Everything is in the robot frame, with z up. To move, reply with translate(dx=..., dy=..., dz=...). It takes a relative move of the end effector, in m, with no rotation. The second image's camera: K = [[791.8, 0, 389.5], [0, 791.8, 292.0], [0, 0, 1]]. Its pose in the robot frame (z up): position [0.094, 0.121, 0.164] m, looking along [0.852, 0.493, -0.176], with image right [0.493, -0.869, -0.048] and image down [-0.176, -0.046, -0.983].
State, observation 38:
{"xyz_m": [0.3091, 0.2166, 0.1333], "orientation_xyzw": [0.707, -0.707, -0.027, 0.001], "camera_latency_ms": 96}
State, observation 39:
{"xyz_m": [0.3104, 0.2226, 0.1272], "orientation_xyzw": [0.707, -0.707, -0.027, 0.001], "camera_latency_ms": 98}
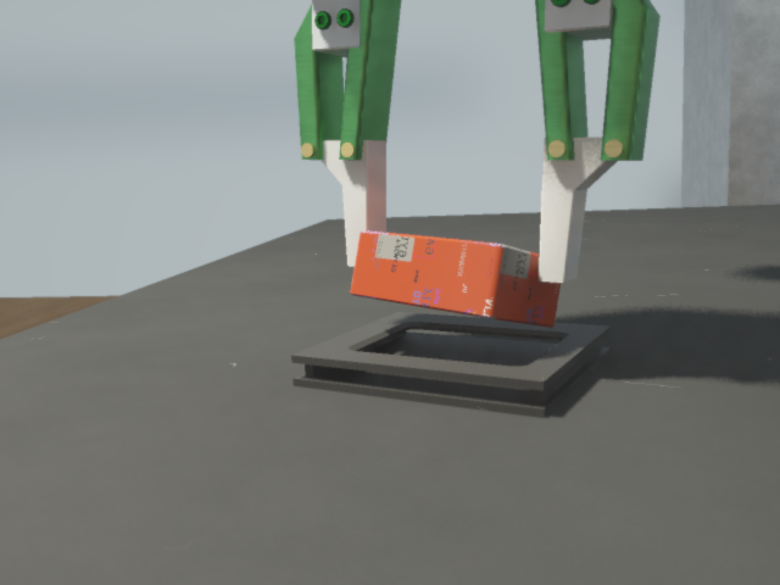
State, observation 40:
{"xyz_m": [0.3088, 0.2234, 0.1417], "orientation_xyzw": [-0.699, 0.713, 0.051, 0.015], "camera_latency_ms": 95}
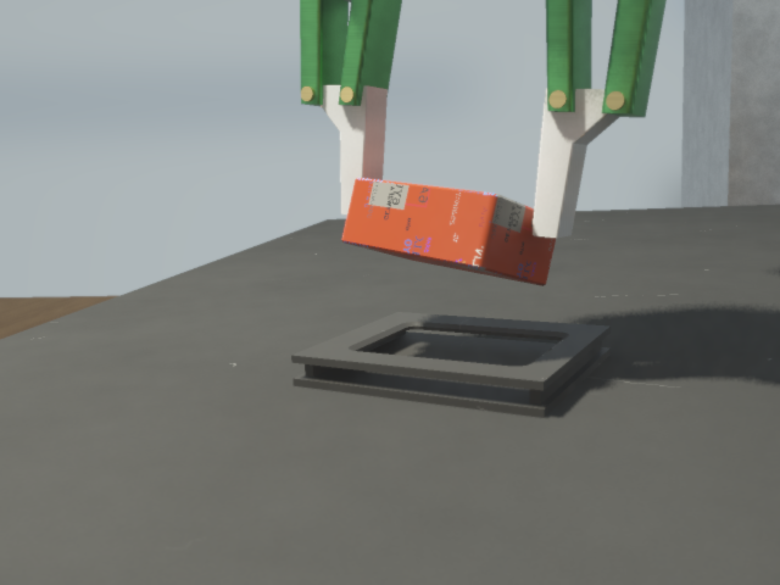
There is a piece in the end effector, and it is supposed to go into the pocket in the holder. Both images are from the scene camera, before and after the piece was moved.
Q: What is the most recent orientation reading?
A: [-0.699, 0.713, 0.051, 0.015]
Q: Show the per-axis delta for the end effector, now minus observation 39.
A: [-0.0016, 0.0008, 0.0145]
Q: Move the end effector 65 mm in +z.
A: translate(dx=0.0000, dy=0.0000, dz=0.0650)
